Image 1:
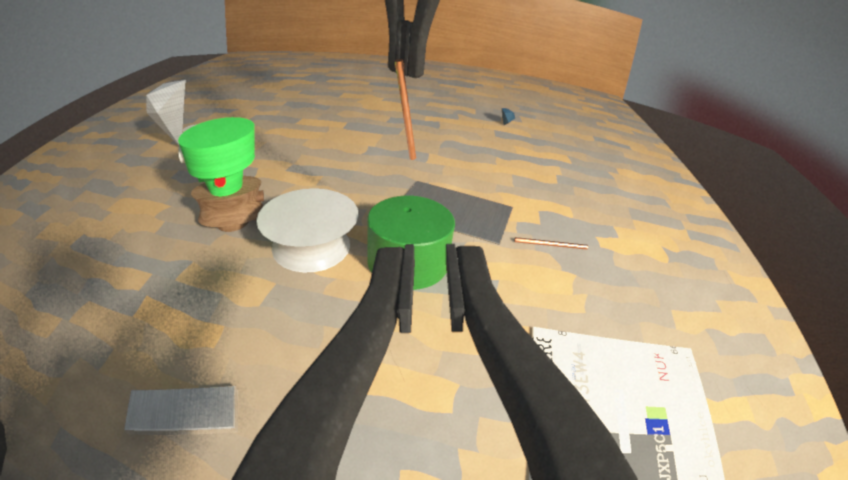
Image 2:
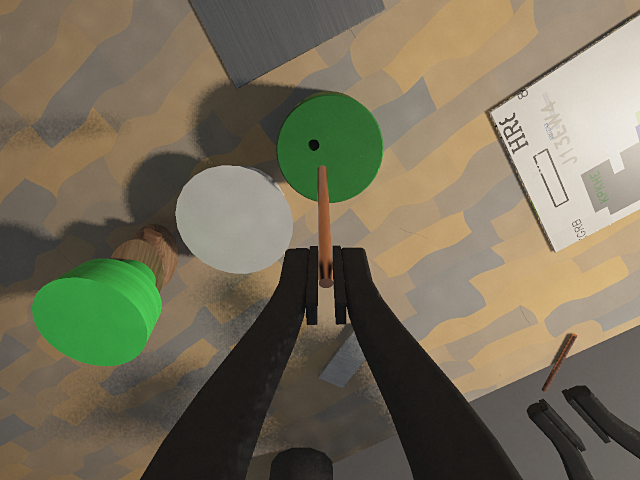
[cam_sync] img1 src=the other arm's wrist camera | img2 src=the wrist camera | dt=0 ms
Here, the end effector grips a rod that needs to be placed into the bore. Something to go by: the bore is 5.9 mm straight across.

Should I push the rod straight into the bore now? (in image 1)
Not yet. Swing the rod's tail end 10.4° to the right and 11.9° away from the viewer, pivoting on its tip. Shift the rod 1.0 mm to the left and 5.3 mm away from the viewer. Then slide it straight in.
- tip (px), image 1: (412, 157)
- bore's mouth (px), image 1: (407, 209)
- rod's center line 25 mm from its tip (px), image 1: (407, 122)
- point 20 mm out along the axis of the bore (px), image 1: (409, 183)
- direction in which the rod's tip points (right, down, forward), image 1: [0.10, 0.65, 0.75]
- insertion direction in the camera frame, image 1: [-0.09, 0.79, 0.60]
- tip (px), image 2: (322, 169)
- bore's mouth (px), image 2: (313, 145)
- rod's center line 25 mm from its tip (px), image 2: (323, 204)
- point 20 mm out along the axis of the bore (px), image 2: (312, 152)
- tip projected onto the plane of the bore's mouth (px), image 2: (322, 150)
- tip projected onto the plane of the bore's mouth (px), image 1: (408, 214)
